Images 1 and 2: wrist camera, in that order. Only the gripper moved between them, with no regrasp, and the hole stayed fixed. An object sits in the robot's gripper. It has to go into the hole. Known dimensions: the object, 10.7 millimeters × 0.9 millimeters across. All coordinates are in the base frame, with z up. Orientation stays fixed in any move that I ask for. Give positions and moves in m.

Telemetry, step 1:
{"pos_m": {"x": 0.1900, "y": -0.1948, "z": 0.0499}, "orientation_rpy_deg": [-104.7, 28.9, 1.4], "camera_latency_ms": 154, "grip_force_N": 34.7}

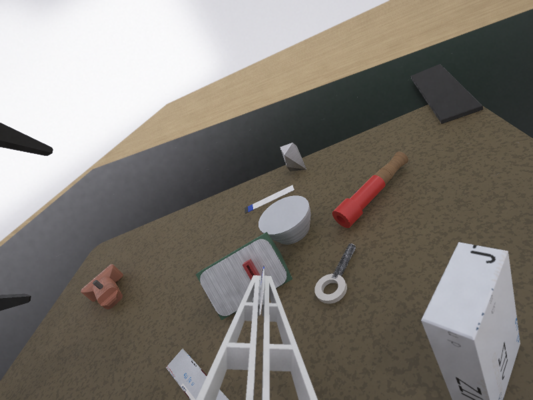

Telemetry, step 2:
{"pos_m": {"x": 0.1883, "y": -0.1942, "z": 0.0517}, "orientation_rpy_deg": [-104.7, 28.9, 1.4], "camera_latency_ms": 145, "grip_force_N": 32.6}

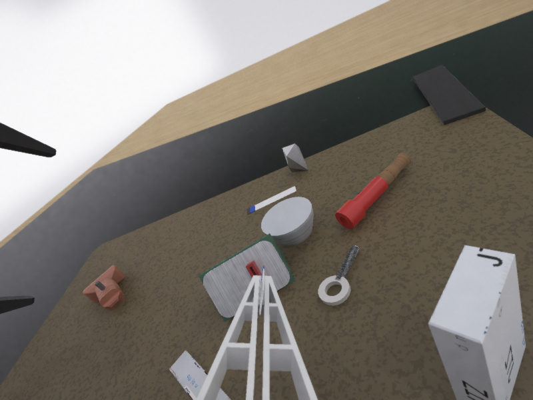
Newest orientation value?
[-104.7, 28.9, 1.4]

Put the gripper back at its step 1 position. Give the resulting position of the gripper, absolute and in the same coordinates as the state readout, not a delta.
{"x": 0.1900, "y": -0.1948, "z": 0.0499}
